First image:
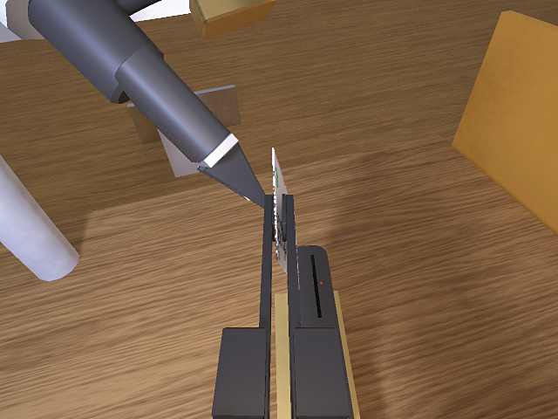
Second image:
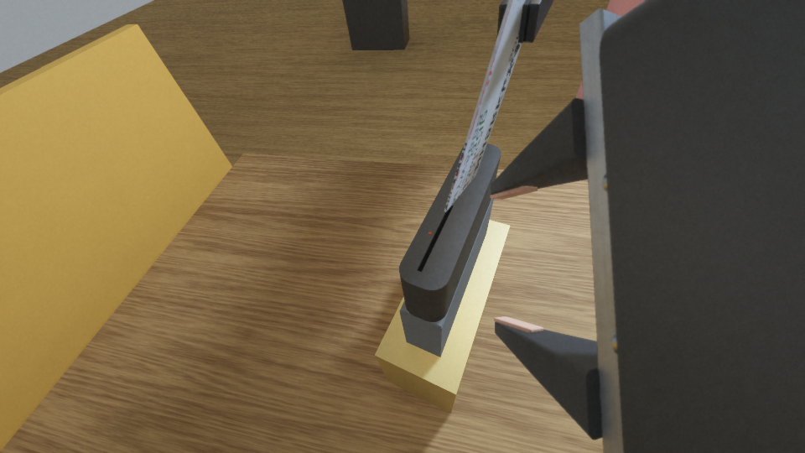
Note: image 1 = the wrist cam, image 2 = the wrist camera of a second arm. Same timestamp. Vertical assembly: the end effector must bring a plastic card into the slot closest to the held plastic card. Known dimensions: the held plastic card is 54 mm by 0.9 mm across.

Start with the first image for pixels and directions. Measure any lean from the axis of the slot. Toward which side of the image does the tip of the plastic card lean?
Right
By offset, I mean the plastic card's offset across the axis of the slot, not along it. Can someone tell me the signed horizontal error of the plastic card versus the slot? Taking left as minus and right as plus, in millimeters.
-13.8 mm
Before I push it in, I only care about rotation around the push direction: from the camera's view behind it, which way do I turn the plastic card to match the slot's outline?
Counterclockwise
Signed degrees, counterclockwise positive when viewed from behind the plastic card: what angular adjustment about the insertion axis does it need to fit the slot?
+2
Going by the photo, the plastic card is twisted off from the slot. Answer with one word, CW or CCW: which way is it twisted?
CW
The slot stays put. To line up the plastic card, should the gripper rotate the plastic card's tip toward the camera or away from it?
Rotate the tip 23° toward the camera.
